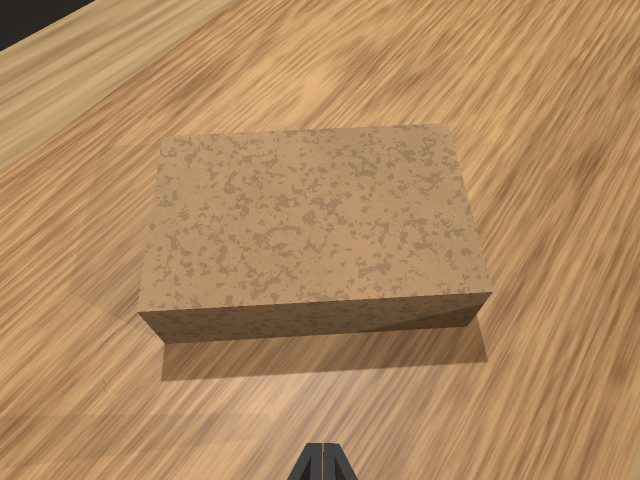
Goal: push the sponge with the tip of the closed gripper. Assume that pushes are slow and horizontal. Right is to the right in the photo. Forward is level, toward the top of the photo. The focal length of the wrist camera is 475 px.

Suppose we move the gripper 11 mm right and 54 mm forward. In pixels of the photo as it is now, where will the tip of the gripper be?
(355, 271)

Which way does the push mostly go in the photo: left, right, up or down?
up

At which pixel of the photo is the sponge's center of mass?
(311, 229)

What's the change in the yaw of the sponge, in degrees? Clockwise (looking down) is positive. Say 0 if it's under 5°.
-10
